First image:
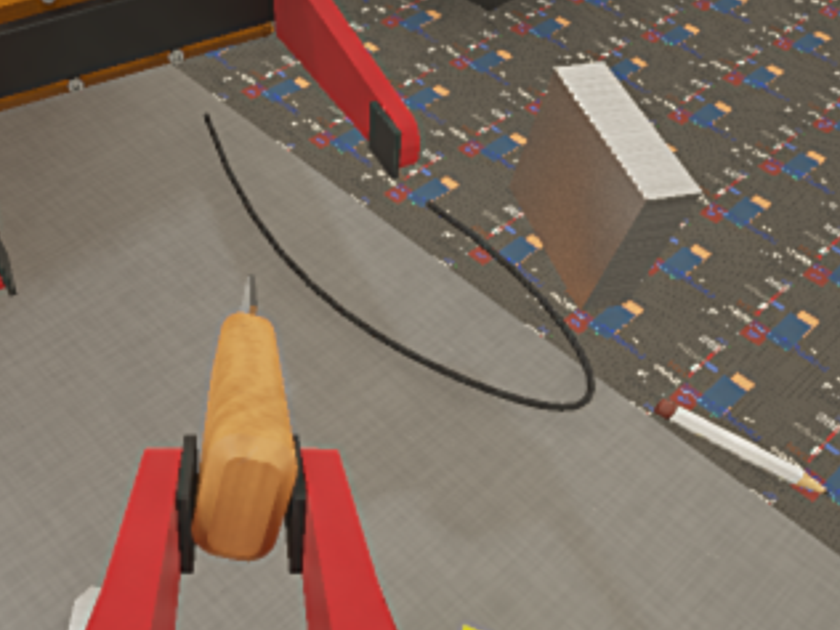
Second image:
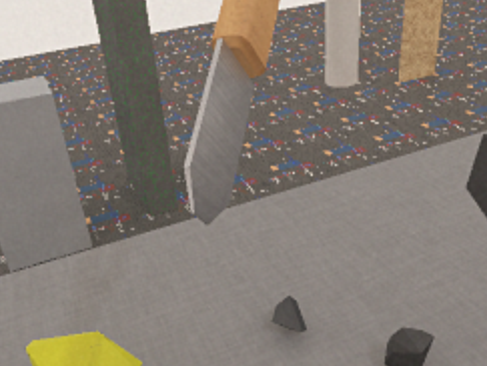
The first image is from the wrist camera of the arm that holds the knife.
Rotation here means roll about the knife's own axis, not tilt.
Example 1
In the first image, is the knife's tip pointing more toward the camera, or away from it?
away
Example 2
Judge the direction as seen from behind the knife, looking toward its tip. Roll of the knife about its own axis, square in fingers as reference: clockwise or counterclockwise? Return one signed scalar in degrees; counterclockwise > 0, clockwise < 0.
-13
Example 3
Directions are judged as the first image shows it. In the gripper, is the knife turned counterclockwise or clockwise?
clockwise
